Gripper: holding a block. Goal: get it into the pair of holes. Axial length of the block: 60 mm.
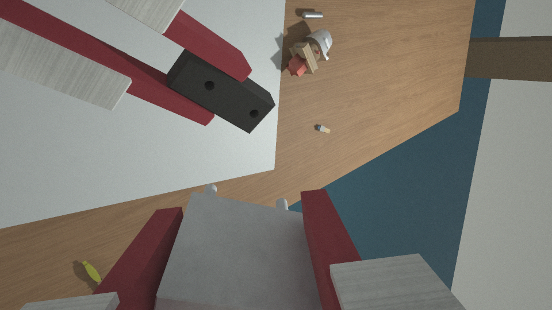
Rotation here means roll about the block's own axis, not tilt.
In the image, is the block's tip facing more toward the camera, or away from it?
Away
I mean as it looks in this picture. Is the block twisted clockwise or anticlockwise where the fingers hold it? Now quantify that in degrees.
22 deg clockwise
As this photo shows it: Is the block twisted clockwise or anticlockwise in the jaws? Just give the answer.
Clockwise
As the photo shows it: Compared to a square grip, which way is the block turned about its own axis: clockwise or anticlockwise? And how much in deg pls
22 deg clockwise
